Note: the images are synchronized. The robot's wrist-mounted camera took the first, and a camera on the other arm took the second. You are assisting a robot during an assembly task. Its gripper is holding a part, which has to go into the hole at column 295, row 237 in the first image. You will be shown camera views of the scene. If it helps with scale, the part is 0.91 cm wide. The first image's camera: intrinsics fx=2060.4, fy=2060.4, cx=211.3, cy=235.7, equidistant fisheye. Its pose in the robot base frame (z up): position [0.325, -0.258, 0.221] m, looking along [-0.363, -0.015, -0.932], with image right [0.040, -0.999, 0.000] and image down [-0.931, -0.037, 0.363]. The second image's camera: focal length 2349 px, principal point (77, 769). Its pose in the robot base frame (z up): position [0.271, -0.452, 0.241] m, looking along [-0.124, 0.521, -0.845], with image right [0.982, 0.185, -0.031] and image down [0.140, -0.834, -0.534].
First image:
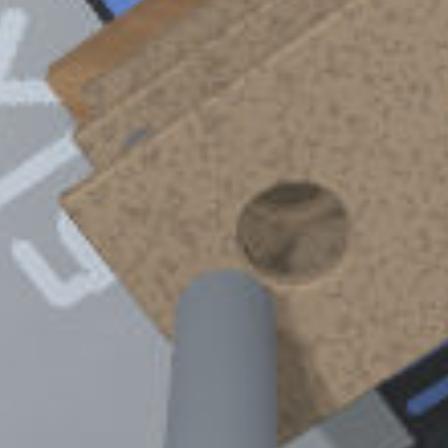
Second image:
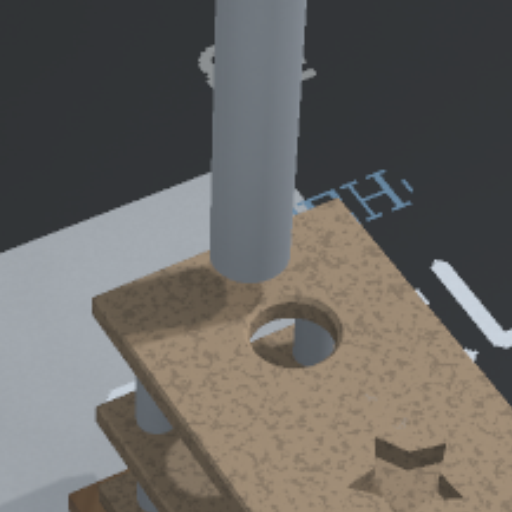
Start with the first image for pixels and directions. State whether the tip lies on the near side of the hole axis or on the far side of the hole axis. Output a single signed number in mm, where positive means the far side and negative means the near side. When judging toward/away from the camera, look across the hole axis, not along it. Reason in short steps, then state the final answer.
The first image: tip at (225, 315), hole at (295, 237)
The second image: tip at (249, 254), hole at (293, 331)
Let g be the gap along the axis, d the offset away from the first image's camera, and s the offset to the right in the first image
s ≈ -6.9 mm
In the first image it looks 6.4 mm out along the axis: 0.37 g + 0.93 d + 0.05 s = 6.4
In the second image it looks 8.3 mm out along the axis: 0.68 g - 0.01 d - 0.73 s = 8.3
Solving: g = 4.9 mm, d = 5.3 mm
=> 5.3

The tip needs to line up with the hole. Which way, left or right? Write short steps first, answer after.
Tip at (225, 315), hole at (295, 237)
Gap along the axis ≈ 4.9 mm
Pushed straight in, it lands at (225, 294)
Its miss has a component of 73.8 px left
Scale that way ≈ 10.71 px/mm
Offset = 73.8 / 10.71 = 6.9 mm
=> right
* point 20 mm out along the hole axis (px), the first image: (304, 324)
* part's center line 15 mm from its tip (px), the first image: (223, 385)
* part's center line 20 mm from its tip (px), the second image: (256, 115)
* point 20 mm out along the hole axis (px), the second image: (302, 200)
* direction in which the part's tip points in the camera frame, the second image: [0.03, 0.55, 0.83]
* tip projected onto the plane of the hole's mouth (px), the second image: (248, 284)
